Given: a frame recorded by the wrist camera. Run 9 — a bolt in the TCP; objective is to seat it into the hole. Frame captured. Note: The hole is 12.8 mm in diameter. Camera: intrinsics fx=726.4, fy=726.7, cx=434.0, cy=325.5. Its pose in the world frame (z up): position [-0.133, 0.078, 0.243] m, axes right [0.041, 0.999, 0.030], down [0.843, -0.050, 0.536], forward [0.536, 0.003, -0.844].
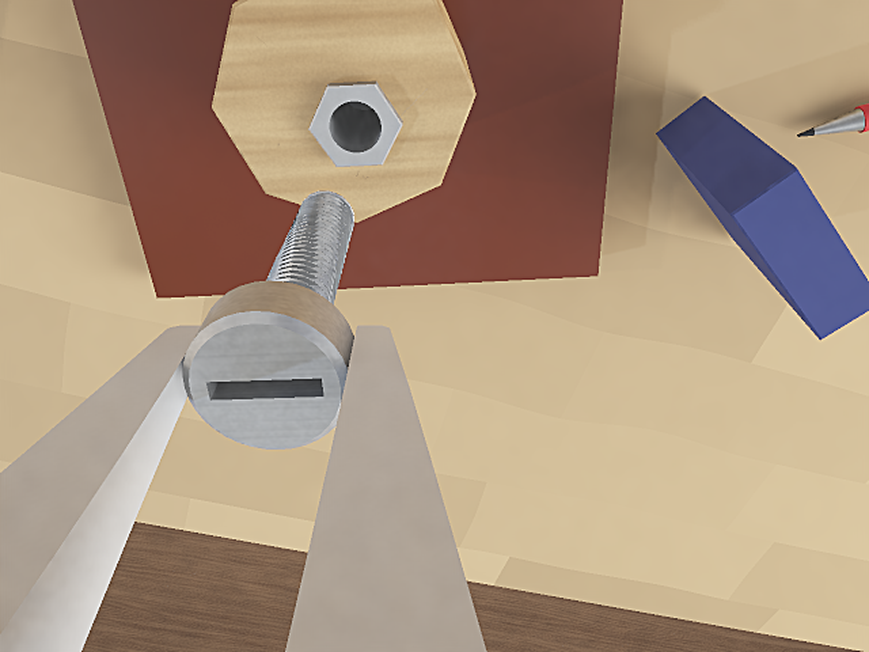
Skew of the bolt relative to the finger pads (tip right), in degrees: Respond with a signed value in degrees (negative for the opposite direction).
0

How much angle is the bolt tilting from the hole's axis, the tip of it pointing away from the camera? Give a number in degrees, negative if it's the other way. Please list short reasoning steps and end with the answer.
If it were straight, the bolt would be seen about 25° from end-on
It's seen about 23° from end-on
Its tail end leans 25 - 23 = 2° toward the camera, so its tip points away from the camera
=> 2

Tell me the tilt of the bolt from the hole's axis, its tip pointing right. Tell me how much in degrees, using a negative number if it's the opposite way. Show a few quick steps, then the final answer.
Tip at (327, 216)
50 mm back along its center line: (283, 337)
If it were straight, that would be at (296, 349)
The difference has a component of 14.5 px left
At about 6.69 px/mm, that's 14.5 / 6.69 = 2.2 mm
Its tail end leans asin(2.2 / 50) = 3° that way, so its tip points right
=> 3

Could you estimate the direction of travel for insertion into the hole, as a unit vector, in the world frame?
[0.00, 0.00, -1.00]

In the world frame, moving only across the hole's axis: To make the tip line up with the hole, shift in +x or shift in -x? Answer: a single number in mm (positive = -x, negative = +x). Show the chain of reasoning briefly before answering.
Move right ≈ 1.9 mm, along [0.31, 0.95, 0.00]
Move away from the camera ≈ -9.1 mm, along [0.95, -0.31, 0.00]
x: 1.9 × 0.31 + -9.1 × 0.95 = -8.1 mm
=> 8.1

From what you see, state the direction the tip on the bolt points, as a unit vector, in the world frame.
[0.05, 0.03, -1.00]

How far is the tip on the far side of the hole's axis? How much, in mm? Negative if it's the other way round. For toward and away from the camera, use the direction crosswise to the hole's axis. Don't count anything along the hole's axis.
9.1

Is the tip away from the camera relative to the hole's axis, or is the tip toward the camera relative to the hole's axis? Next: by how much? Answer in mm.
Away, 9.1 mm
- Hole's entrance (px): (355, 127)
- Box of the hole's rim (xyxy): [329, 101, 381, 152]
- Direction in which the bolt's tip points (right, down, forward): [0.00, -0.50, 0.87]
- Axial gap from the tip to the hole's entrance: 34.7 mm
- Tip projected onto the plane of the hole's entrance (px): (340, 160)
